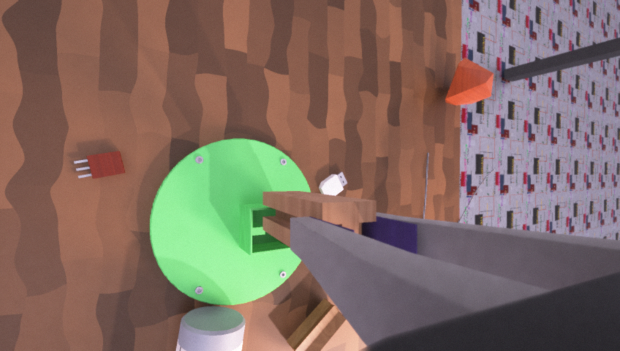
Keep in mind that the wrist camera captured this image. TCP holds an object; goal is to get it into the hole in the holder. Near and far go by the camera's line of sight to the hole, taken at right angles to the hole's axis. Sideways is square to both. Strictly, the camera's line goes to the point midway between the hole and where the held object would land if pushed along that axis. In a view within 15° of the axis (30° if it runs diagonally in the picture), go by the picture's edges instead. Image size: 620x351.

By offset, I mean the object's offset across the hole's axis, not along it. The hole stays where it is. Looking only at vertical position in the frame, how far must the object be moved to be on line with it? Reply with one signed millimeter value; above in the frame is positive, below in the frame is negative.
-17.2 mm
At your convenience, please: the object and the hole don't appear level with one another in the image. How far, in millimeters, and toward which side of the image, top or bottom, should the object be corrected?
Toward the bottom, 17.2 mm
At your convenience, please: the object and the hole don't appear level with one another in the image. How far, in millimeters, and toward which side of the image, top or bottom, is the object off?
Toward the top, 17.2 mm
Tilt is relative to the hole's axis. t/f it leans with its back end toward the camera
true
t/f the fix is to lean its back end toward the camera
false
